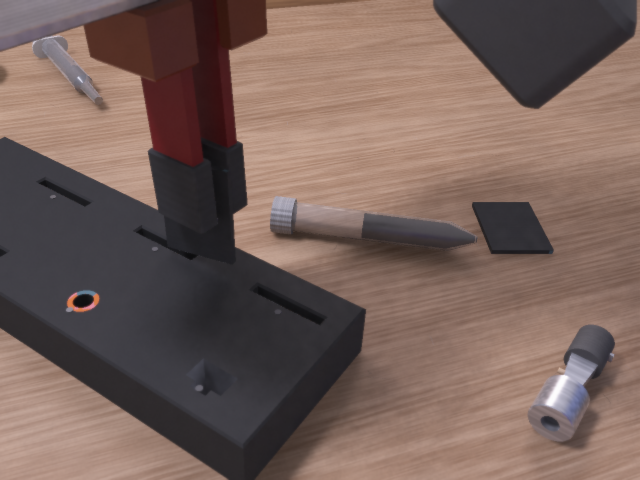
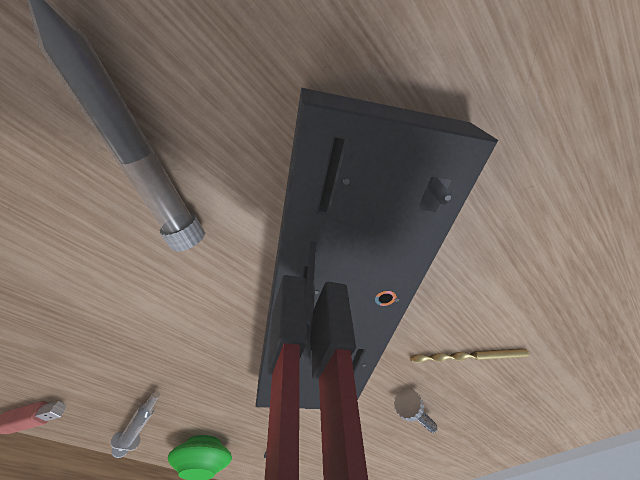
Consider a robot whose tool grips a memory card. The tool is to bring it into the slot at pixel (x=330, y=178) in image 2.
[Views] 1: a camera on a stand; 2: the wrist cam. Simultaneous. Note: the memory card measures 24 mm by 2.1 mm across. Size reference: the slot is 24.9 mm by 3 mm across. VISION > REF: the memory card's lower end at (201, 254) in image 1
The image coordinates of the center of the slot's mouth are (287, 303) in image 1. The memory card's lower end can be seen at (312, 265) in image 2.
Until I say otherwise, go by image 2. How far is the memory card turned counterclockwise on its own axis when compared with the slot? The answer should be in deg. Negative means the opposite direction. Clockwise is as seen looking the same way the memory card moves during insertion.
10
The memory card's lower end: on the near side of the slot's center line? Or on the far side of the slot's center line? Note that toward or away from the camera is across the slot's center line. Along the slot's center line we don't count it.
Far side
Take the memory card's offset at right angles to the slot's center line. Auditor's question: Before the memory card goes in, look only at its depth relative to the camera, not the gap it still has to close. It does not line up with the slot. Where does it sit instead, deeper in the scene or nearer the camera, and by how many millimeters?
Deeper in the scene, 32.2 mm
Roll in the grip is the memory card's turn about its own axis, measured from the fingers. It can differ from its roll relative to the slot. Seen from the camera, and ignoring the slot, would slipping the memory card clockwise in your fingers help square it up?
Yes
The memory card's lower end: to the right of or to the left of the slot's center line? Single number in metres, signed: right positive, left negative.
-0.0092
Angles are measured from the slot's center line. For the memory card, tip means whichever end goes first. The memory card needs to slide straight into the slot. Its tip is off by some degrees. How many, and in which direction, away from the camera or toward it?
3 degrees, toward the camera.
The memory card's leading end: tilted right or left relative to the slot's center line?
Right
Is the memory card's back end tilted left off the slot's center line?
Yes
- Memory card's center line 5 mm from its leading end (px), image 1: (200, 241)
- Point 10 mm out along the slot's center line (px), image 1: (288, 278)
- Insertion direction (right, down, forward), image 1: [-0.04, 0.78, 0.62]
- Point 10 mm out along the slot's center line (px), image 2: (333, 194)
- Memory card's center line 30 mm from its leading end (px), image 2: (307, 339)
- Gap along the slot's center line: 0.0029 m
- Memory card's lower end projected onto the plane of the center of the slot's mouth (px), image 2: (312, 260)
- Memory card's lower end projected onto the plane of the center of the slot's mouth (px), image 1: (201, 261)
